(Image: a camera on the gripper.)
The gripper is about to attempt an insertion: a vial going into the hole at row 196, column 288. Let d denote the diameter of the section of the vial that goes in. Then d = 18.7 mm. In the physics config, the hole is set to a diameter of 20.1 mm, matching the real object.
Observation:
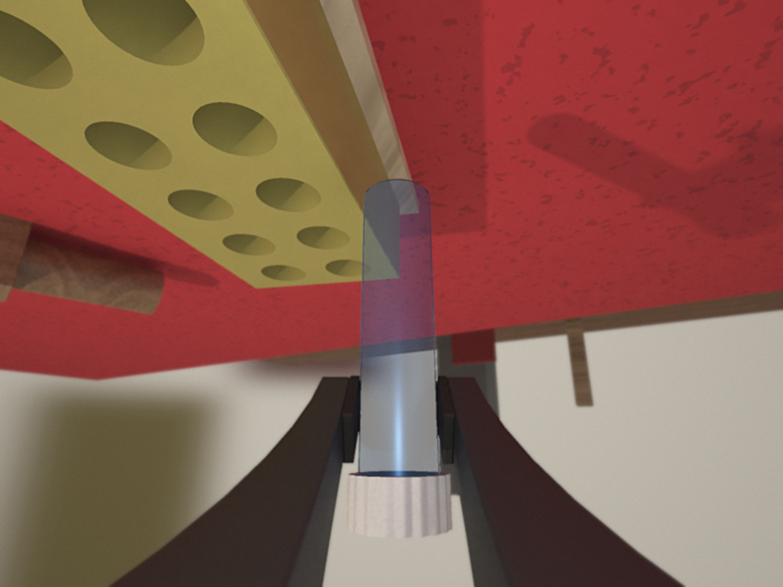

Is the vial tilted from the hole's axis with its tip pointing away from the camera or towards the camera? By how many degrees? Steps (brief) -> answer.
If it were straight, the vial would be seen about 59° from end-on
It's seen about 59° from end-on
Its back end leans 59 - 59 = 0°
Final answer: 0 degrees
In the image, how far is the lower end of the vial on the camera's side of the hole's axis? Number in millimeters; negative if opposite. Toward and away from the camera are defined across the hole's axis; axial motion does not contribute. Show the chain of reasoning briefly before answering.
Tip at x=396, y=195, hole at x=288, y=196
Gap along the axis ≈ 7.1 mm
Pushed straight in, it lands at x=396, y=174
Its miss has a component of 30.2 px towards the camera
Scale that way ≈ 1.82 px/mm
Offset = 30.2 / 1.82 = 16.6 mm
Final answer: 16.6
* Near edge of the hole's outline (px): x=286, y=178
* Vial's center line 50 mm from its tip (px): x=398, y=373
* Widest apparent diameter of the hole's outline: 66 px
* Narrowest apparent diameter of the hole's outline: 33 px
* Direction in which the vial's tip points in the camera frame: [0.00, -0.95, 0.32]
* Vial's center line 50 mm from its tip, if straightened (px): x=396, y=373
